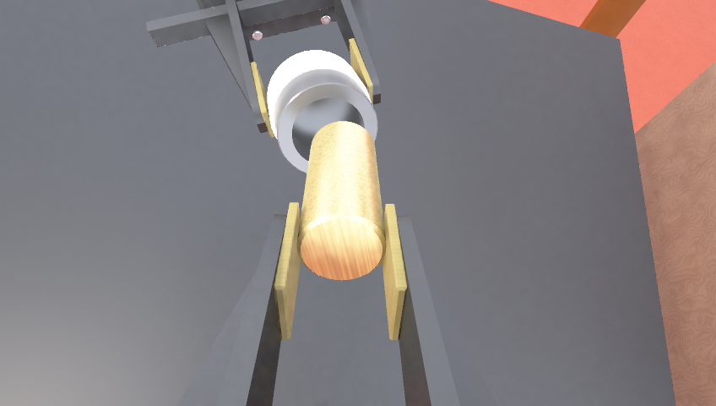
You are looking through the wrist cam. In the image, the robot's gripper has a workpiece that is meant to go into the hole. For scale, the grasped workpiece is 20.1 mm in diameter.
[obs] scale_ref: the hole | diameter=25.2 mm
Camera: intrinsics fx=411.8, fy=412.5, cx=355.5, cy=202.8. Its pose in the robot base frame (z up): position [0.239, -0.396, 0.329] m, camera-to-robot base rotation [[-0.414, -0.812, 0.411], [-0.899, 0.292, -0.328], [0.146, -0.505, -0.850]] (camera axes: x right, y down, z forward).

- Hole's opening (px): (328, 133)
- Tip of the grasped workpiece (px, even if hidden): (343, 149)
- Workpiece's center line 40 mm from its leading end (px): (341, 231)
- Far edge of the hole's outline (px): (341, 162)
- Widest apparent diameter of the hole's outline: 74 px
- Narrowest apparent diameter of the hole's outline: 66 px
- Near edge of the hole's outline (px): (315, 101)
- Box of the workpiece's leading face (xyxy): [314, 122, 371, 174]
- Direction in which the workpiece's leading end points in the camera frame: [-0.02, -0.59, 0.81]
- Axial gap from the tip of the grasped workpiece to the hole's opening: 14.2 mm
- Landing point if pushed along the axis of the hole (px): (334, 129)

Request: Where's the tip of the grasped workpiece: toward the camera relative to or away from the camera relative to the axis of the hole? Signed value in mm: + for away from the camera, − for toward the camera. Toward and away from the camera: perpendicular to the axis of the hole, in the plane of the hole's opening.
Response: -0.4

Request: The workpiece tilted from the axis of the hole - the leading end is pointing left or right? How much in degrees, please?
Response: Right, 11.4°

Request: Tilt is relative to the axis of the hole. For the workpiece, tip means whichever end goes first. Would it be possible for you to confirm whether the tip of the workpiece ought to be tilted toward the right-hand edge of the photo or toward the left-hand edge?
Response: It ought to be tilted toward the left-hand edge.

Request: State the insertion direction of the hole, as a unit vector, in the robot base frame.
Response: [0.88, -0.22, -0.41]

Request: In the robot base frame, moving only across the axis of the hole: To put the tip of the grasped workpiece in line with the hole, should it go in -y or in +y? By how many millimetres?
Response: +y, 2.0 mm

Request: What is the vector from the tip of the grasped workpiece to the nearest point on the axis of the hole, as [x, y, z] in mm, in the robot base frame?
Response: [0.0, 2.0, -1.1]

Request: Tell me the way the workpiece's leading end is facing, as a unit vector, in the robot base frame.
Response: [0.82, -0.42, -0.39]
